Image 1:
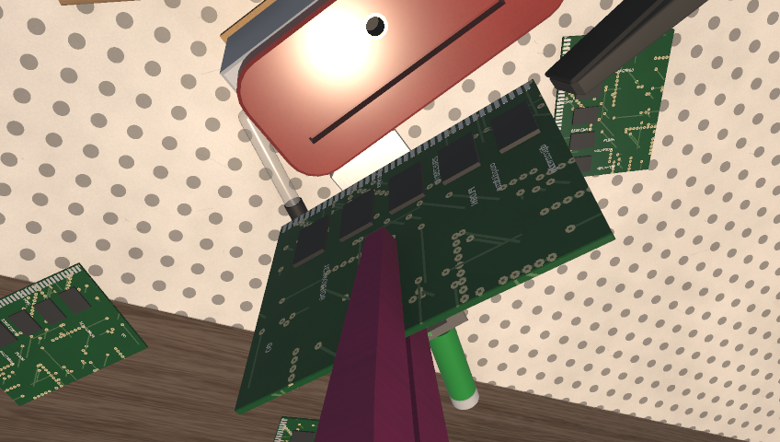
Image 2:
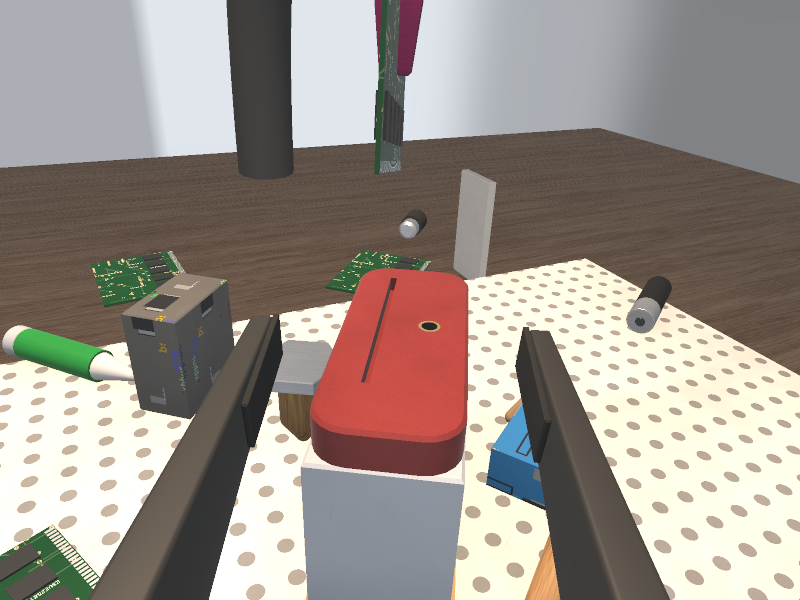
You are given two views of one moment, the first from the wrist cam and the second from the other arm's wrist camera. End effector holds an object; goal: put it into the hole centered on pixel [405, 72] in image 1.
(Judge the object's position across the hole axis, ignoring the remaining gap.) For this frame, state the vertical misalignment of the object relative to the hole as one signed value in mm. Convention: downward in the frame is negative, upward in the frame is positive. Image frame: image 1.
-10.2 mm
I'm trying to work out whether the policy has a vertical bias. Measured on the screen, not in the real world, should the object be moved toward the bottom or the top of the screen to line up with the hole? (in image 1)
Top
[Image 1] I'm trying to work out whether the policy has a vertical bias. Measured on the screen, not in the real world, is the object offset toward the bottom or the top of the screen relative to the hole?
Bottom
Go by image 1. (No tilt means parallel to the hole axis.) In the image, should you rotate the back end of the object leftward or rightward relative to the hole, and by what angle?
Rightward, 11°
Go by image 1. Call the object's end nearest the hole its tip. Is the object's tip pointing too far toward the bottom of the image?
No
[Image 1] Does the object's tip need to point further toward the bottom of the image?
Yes
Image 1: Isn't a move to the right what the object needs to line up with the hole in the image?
Yes
